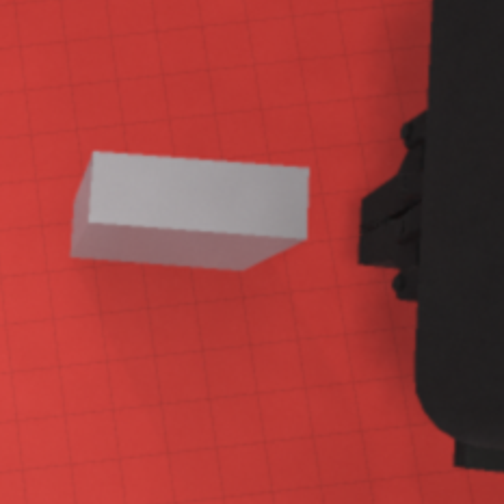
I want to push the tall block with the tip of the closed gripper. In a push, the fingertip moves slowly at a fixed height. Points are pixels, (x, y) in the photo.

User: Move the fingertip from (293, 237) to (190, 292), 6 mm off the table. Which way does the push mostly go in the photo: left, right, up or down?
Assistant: left

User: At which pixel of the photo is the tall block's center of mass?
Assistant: (176, 217)

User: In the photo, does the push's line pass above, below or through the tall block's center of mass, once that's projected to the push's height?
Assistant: Below it

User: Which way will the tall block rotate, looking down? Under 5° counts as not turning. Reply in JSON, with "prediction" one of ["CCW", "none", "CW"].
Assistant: {"prediction": "CW"}
